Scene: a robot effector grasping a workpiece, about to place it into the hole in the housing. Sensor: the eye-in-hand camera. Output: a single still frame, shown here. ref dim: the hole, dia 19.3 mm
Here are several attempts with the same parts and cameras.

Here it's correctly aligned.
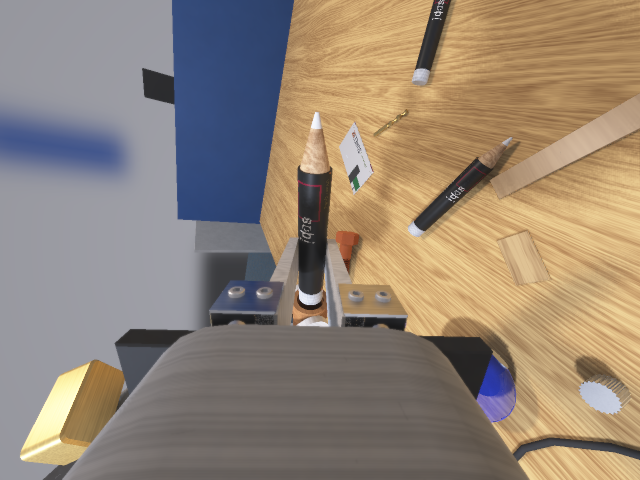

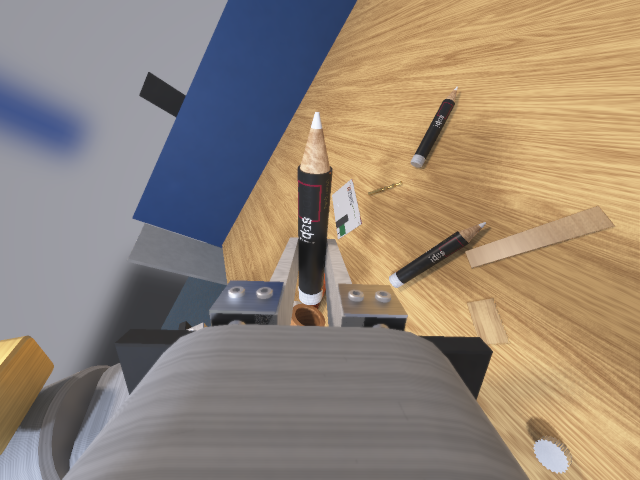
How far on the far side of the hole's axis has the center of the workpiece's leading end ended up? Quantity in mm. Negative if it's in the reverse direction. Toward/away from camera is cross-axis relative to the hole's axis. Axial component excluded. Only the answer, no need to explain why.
+5.7

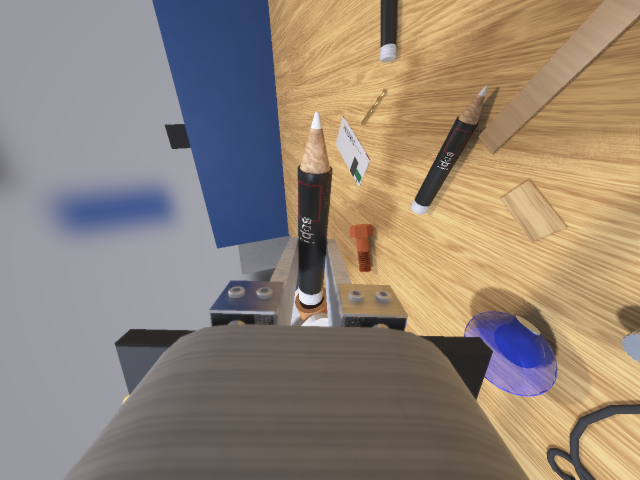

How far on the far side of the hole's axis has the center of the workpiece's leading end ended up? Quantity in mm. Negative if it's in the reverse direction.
-5.3

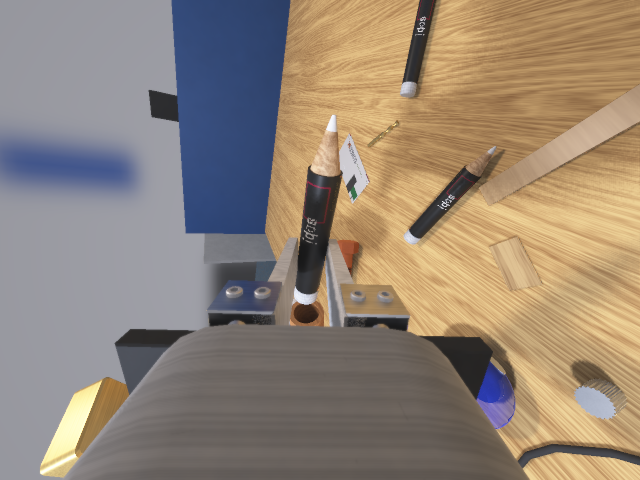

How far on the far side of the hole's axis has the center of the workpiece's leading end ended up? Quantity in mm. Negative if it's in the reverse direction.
+1.7

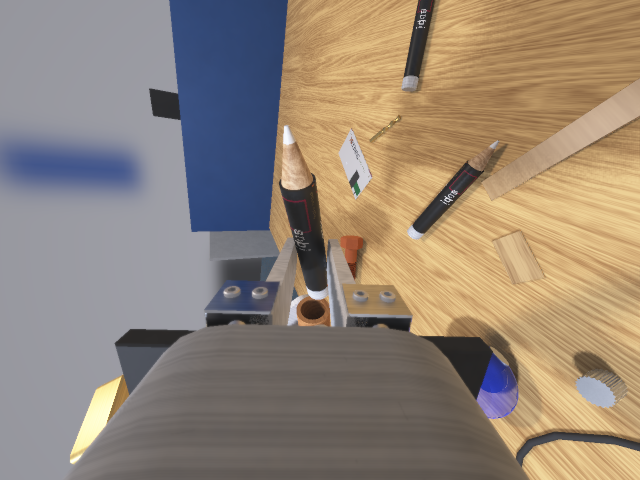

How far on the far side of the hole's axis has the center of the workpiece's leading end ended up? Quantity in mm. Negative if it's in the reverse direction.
+2.4

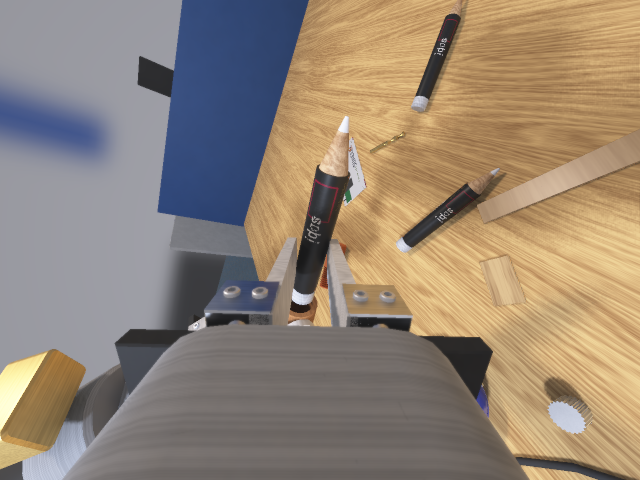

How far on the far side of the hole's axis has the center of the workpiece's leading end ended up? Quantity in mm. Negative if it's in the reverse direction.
+2.8

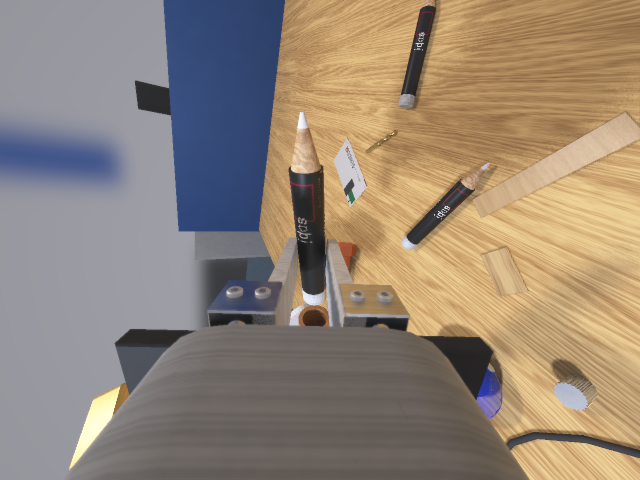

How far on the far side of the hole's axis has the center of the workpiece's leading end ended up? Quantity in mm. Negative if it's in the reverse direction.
-3.3

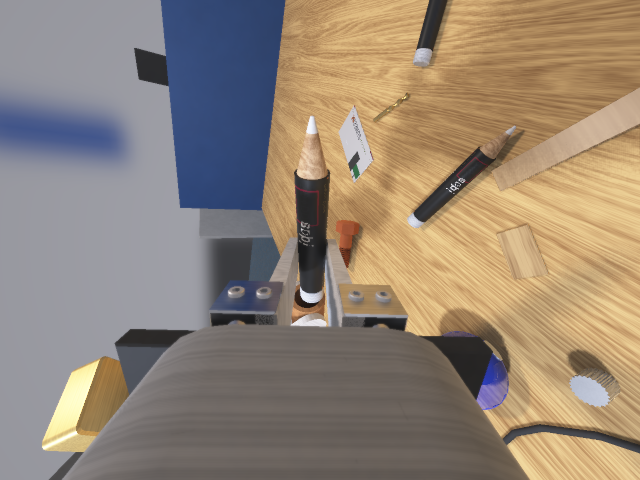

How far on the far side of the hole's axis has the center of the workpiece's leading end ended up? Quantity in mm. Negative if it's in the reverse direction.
-0.2
